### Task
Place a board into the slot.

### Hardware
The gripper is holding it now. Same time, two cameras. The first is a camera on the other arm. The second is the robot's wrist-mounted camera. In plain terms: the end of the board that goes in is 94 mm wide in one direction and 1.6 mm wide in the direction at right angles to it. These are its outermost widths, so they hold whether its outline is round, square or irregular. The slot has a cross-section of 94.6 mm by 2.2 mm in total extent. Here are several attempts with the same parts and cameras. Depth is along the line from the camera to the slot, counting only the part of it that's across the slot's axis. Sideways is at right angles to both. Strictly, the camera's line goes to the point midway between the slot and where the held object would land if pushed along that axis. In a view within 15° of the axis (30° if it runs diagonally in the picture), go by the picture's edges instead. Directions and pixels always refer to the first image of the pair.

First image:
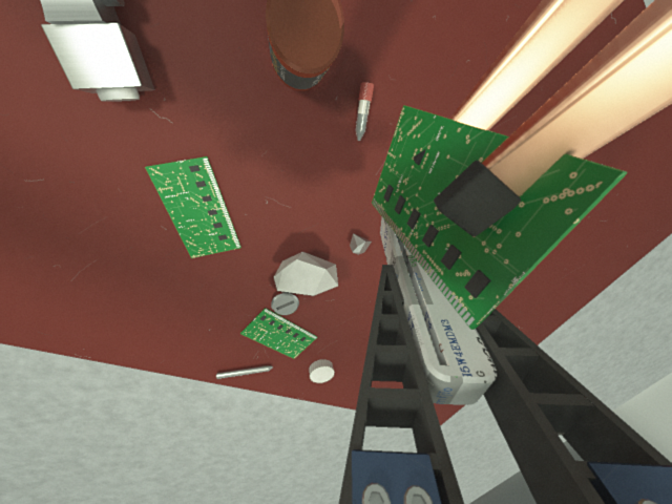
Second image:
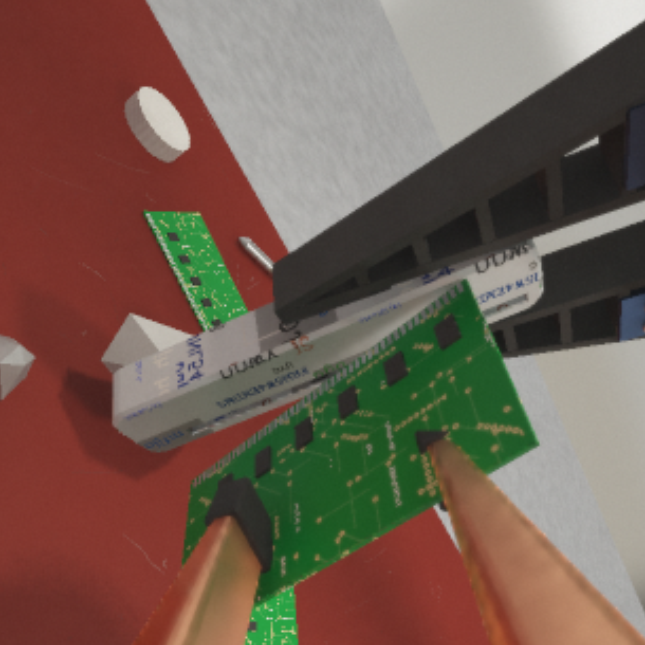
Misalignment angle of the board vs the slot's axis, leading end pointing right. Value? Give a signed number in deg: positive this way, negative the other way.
-13
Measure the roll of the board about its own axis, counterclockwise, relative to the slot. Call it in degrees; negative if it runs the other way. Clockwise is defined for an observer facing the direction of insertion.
+16
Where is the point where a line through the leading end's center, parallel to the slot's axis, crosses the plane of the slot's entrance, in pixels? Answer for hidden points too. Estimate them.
(405, 253)

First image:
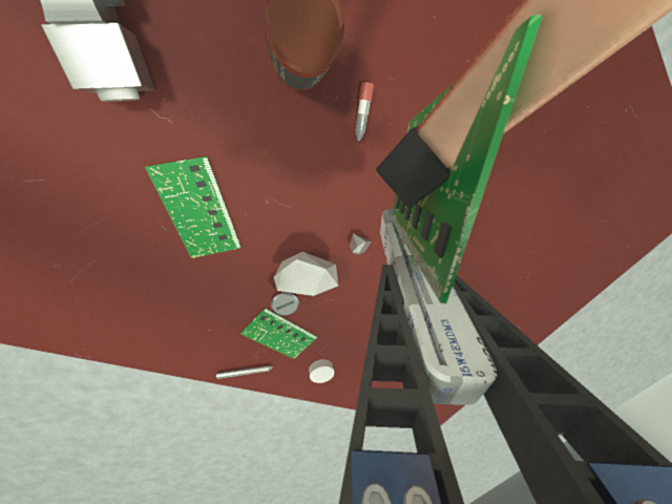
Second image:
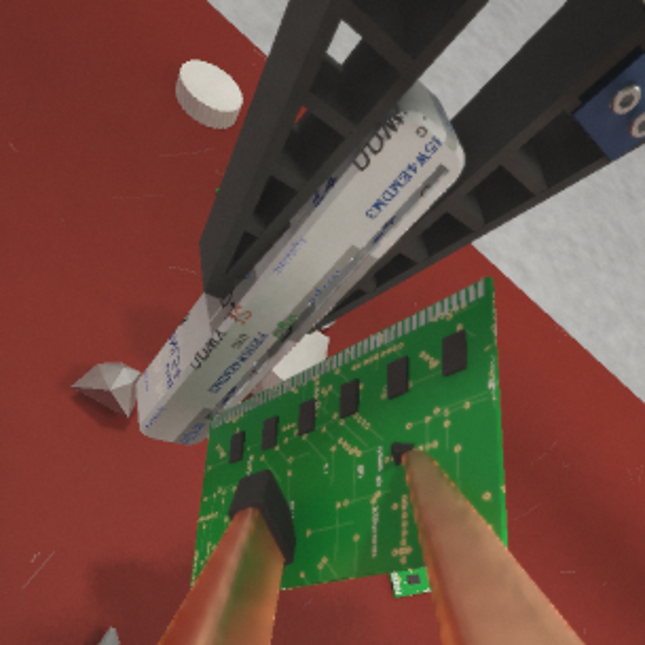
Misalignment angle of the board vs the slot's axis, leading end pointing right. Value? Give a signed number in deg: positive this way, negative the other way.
-2
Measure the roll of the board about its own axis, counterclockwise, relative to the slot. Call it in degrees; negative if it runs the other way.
-4
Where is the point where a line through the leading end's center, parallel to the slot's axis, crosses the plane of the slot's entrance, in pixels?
(402, 265)

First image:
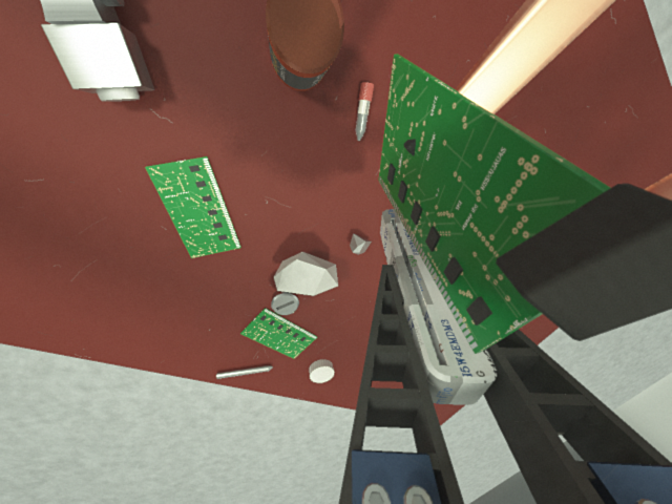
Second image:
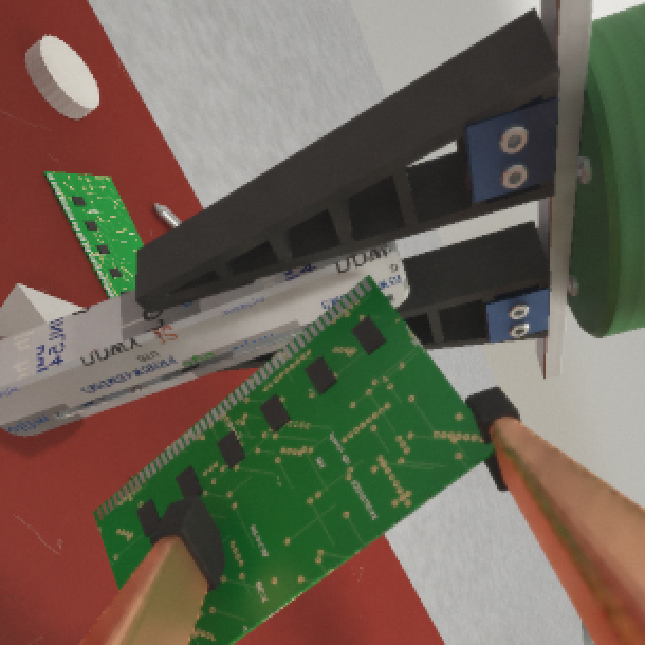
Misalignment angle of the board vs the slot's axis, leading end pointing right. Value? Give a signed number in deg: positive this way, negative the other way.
-5
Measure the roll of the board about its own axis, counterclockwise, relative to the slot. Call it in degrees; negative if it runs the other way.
+13
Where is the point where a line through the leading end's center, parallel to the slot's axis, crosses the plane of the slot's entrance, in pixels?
(409, 265)
